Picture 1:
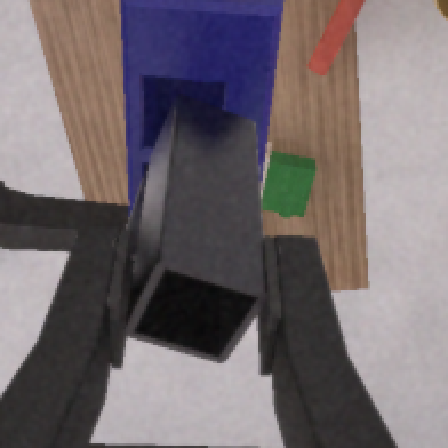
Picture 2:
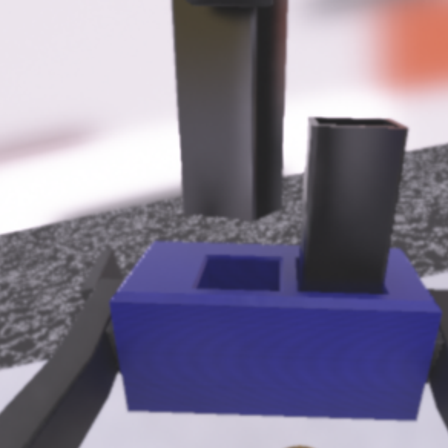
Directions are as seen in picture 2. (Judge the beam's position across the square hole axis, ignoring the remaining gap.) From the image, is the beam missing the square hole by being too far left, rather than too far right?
Yes
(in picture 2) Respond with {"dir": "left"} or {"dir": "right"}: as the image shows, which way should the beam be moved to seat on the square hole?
{"dir": "right"}
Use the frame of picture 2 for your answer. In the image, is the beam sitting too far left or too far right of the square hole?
Left
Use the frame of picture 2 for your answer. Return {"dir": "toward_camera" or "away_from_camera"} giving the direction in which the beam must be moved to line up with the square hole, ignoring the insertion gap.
{"dir": "toward_camera"}
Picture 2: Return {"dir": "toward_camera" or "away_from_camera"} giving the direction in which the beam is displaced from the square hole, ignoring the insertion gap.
{"dir": "away_from_camera"}
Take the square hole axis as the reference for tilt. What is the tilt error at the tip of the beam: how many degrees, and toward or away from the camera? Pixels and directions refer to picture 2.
5° toward the camera
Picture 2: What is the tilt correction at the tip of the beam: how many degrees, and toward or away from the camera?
5° away from the camera
